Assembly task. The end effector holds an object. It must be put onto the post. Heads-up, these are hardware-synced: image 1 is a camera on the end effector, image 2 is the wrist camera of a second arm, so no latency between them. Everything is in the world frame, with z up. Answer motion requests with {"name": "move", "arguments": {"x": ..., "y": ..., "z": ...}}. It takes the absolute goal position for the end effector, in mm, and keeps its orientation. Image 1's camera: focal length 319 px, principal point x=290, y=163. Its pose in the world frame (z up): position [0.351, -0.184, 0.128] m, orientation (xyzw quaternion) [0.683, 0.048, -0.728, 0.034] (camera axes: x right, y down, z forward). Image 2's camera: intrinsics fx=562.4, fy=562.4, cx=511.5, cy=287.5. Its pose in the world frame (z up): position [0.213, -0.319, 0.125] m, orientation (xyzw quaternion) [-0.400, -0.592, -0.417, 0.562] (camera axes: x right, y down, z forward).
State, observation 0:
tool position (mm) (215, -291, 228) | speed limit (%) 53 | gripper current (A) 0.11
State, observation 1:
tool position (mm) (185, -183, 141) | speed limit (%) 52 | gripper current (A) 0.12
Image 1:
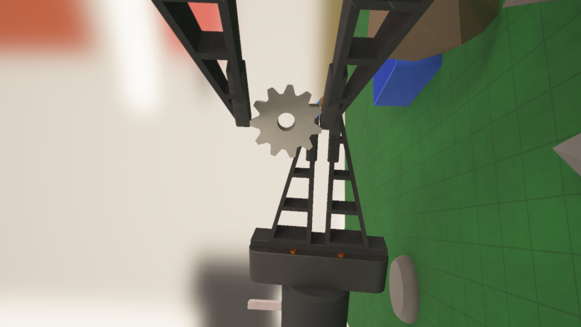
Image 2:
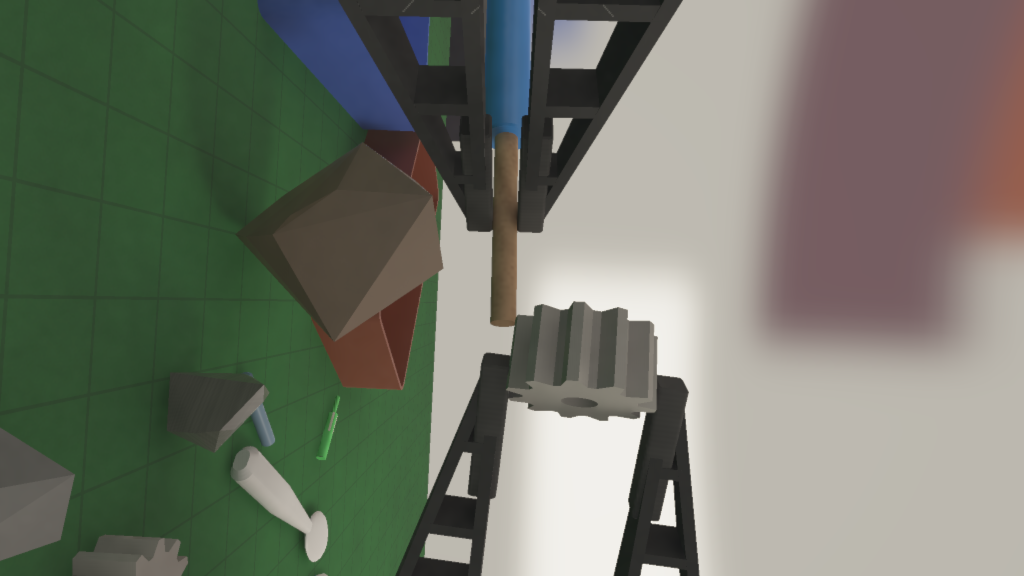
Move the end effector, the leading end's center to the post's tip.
{"name": "move", "arguments": {"x": 181, "y": -173, "z": 120}}
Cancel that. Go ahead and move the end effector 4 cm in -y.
{"name": "move", "arguments": {"x": 185, "y": -223, "z": 141}}
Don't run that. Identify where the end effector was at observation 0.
(215, -291, 228)
